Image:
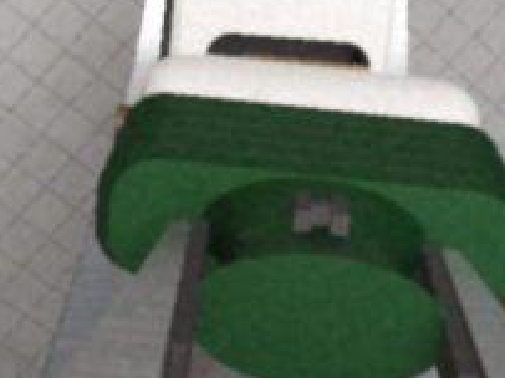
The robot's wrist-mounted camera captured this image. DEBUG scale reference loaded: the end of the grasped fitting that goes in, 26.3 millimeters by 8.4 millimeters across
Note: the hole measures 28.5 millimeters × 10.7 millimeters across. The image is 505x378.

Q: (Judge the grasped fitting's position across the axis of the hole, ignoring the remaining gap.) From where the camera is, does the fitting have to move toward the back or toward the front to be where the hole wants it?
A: front

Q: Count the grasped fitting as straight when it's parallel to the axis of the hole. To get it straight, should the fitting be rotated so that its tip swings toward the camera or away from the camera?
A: Toward the camera

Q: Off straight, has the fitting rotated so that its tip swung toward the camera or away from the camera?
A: Away from the camera

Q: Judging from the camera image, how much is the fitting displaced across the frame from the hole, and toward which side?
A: 2.5 mm toward the right

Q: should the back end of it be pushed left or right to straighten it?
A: right

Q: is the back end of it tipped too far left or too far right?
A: left

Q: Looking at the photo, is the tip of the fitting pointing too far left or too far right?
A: It's pointing too far right.
